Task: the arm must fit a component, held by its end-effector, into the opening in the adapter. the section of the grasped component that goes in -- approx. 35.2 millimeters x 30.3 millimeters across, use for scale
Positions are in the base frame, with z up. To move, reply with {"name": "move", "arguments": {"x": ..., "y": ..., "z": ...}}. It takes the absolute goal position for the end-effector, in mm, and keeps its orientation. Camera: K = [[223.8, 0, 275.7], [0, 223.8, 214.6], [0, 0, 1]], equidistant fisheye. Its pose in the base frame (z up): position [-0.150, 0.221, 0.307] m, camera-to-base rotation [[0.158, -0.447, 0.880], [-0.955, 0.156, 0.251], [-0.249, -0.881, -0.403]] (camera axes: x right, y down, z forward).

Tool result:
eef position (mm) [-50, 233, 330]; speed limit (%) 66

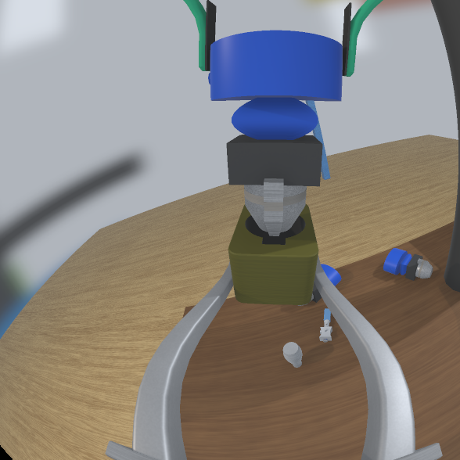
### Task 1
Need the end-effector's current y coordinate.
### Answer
233
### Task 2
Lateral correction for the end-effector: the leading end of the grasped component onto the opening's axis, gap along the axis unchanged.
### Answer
{"name": "move", "arguments": {"x": -43, "y": 234, "z": 330}}
